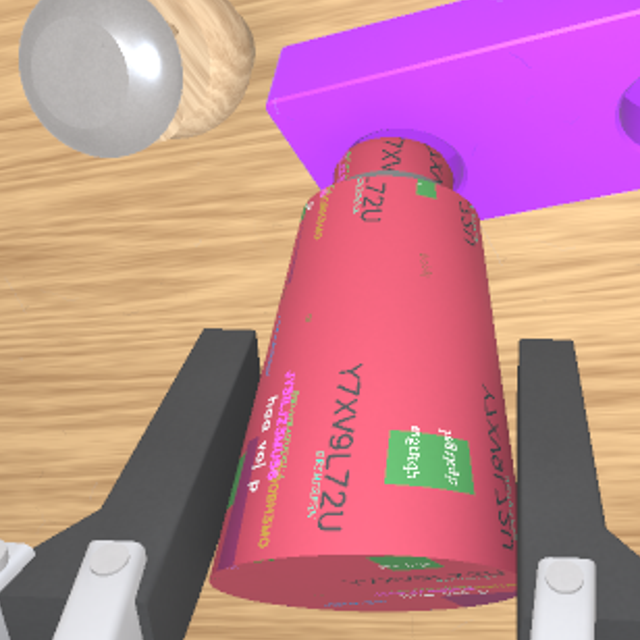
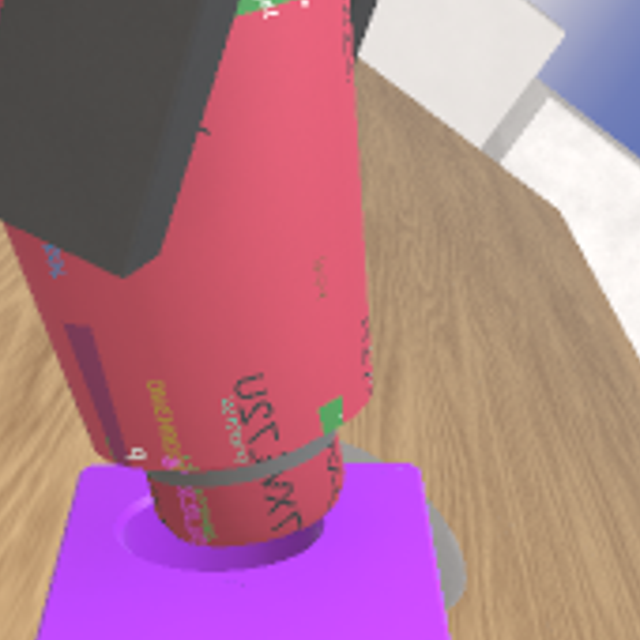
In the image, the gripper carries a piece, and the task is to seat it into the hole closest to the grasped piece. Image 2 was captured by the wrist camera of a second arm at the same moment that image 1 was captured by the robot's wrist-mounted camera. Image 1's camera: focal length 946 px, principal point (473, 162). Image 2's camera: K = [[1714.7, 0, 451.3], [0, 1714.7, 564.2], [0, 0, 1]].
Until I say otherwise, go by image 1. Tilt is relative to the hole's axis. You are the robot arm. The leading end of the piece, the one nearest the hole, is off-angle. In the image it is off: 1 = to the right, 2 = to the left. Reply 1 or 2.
2

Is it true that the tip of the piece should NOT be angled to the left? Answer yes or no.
yes

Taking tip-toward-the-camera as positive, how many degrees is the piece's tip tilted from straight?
10 degrees

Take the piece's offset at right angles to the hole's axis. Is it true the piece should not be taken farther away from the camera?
No

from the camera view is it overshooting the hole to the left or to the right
to the left
